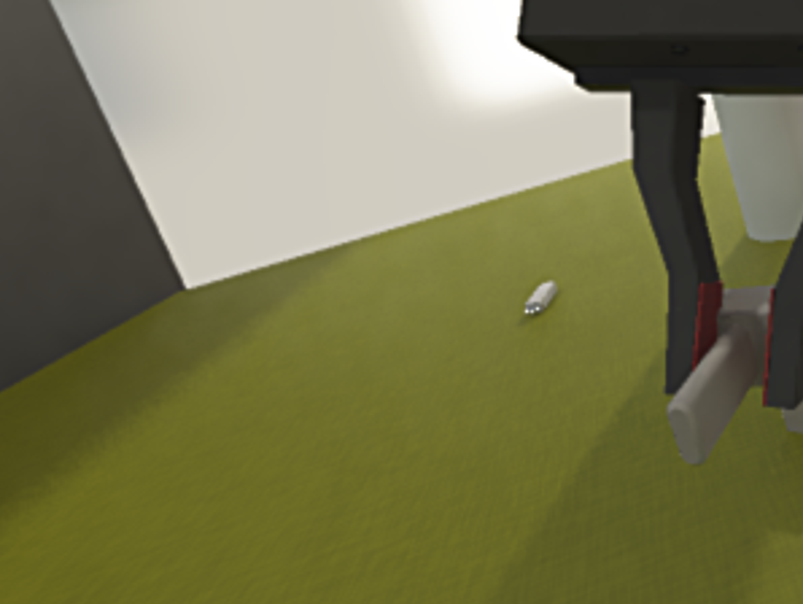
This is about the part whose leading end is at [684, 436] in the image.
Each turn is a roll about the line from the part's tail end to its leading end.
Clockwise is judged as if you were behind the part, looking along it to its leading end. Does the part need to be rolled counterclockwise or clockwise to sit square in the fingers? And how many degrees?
13° counterclockwise
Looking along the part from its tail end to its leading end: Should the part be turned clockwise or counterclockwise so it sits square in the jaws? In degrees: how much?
13° counterclockwise
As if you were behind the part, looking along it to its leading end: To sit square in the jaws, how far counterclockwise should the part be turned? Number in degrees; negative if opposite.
13
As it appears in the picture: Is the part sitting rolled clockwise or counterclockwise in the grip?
counterclockwise
